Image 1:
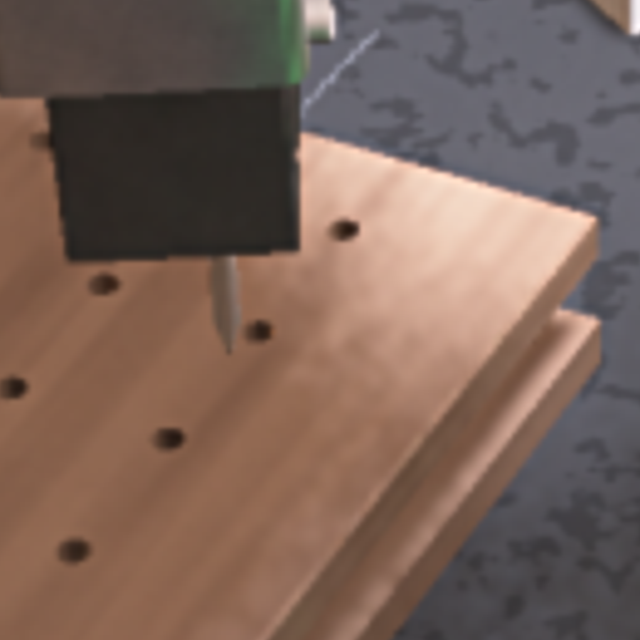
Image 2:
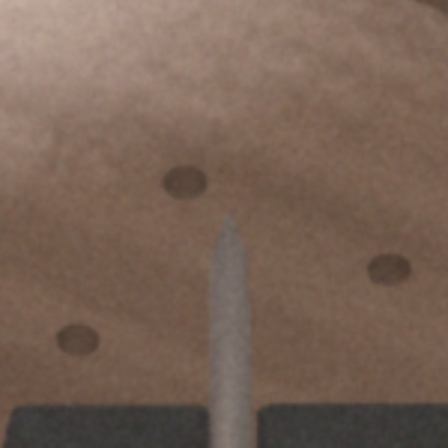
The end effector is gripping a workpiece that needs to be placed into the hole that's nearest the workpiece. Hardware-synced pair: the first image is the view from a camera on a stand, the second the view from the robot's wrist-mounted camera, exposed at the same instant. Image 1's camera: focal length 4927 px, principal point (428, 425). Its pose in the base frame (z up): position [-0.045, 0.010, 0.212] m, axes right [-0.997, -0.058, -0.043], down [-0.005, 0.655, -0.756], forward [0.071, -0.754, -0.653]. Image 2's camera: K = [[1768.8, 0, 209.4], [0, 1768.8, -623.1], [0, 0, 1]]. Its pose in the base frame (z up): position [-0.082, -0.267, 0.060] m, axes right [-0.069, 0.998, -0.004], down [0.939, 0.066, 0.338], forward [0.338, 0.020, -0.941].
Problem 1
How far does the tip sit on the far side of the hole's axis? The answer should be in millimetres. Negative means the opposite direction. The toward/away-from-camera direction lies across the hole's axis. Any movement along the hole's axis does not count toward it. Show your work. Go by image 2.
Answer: Image 2: tip at (229, 213), hole at (185, 183)
Image 1: tip at (229, 352), hole at (257, 332)
Let g be the gap along the axis, d the offset away from image 2's camera, and s the offset to the right in image 2
s ≈ 2.4 mm
In image 2 it looks 1.5 mm out along the axis: 0.7 g + 0.72 d - 0.01 s = 1.5
In image 1 it looks -2.2 mm across the axis (right is positive): -1.0 d - 0.07 s = -2.2
Solving: g = 0.1 mm, d = 2.0 mm
Answer: 2.0
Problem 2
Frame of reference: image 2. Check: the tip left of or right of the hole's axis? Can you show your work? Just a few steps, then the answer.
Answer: Tip at (229, 213), hole at (185, 183)
Gap along the axis ≈ 0.2 mm
Pushed straight in, it lands at (228, 211)
Its miss has a component of 43.9 px right
Scale that way ≈ 18.08 px/mm
Offset = 43.9 / 18.08 = 2.4 mm
Answer: right
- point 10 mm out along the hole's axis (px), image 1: (248, 224)
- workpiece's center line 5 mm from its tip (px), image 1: (225, 299)
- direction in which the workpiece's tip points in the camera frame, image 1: [0.03, 0.75, 0.66]
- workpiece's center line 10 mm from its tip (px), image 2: (231, 368)
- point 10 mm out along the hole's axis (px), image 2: (181, 337)
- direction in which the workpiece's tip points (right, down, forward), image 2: [0.00, -0.33, 0.94]
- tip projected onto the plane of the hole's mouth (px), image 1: (229, 354)
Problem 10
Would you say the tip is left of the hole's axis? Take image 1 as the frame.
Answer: yes
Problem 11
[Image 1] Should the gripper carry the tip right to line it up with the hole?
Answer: yes
